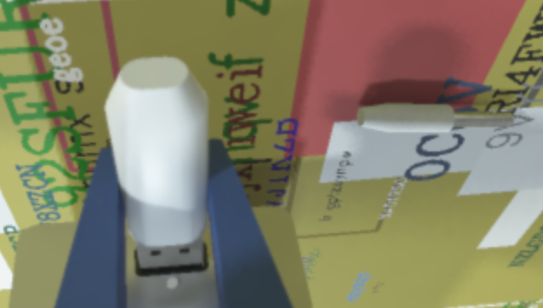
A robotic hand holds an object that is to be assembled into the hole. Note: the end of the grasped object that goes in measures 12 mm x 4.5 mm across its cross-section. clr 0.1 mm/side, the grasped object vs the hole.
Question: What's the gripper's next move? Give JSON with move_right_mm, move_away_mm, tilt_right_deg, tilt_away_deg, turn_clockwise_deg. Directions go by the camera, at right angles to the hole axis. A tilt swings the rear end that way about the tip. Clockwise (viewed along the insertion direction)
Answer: {"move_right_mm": 0.0, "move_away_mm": 0.0, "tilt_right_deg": 0, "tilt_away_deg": 0, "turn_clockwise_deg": 0}
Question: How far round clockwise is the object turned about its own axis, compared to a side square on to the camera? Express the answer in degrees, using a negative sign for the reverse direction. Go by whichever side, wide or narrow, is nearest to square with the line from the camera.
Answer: 1
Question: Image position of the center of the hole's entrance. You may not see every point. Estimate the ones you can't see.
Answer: (171, 258)
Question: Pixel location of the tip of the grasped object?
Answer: (170, 255)
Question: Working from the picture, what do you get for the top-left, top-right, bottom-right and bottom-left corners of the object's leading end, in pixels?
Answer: (139, 247), (200, 242), (202, 263), (140, 268)
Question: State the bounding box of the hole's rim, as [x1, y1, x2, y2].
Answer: [139, 244, 203, 272]
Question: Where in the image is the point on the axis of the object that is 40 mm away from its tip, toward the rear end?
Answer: (158, 121)
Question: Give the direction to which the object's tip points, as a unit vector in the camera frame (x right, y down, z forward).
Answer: [0.02, 0.66, 0.75]
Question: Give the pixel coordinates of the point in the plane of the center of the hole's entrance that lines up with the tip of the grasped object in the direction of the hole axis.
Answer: (171, 258)
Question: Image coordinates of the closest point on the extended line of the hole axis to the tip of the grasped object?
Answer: (170, 255)
